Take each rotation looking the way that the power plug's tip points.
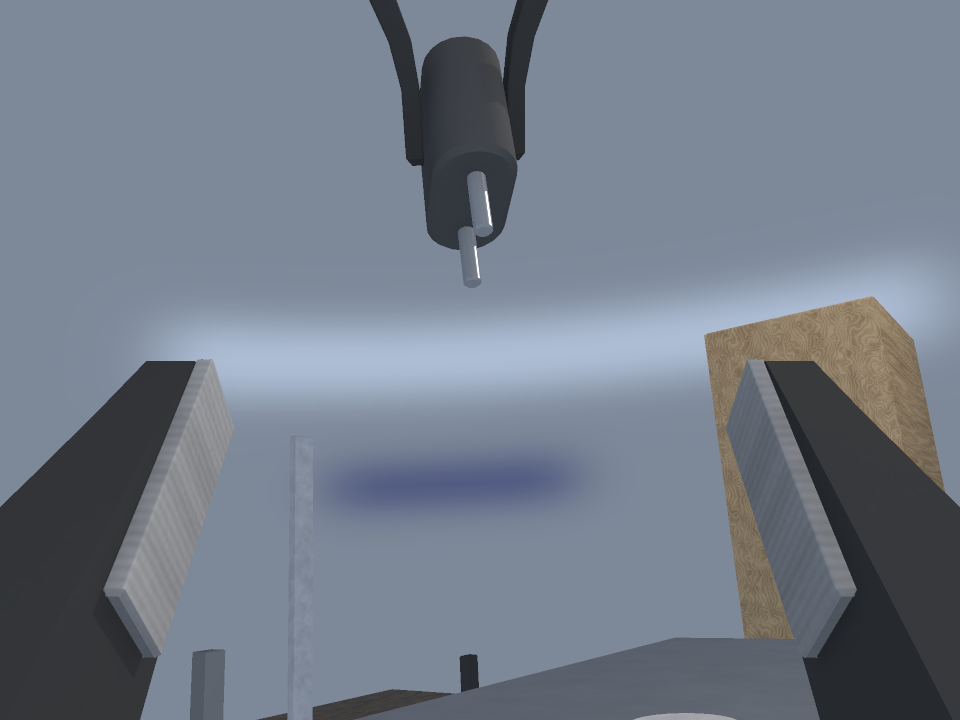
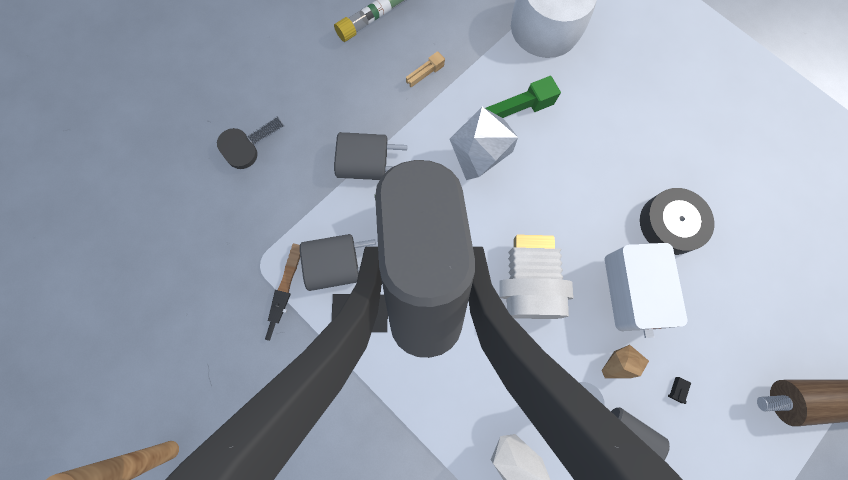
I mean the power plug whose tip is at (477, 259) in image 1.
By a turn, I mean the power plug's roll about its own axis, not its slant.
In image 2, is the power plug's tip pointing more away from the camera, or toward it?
Away

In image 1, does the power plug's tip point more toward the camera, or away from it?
Toward

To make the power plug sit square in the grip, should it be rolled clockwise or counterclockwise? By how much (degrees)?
Clockwise, 6 degrees
